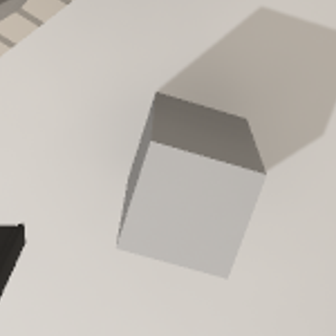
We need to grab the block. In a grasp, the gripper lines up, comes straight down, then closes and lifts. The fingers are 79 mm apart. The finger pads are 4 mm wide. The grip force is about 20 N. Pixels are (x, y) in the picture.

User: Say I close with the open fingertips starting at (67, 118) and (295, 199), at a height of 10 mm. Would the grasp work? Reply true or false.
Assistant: true
